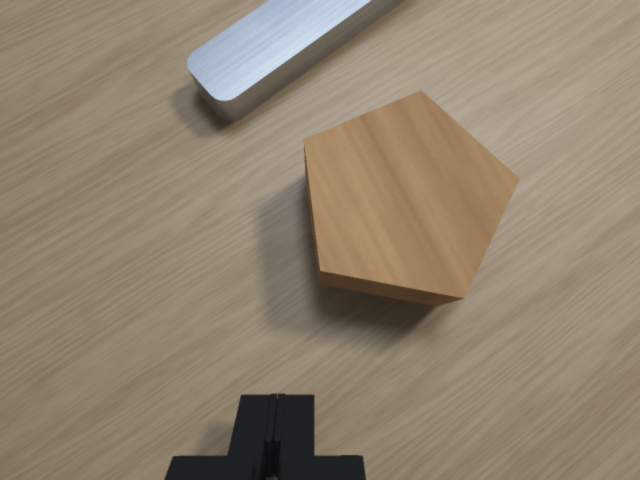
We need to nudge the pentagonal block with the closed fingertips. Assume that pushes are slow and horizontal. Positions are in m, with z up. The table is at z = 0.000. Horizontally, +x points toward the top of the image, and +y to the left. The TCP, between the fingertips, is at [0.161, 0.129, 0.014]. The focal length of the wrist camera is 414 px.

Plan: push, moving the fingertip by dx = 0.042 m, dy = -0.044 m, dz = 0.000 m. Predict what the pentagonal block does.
It slides, and turns counterclockwise by about 20° (seen from above).
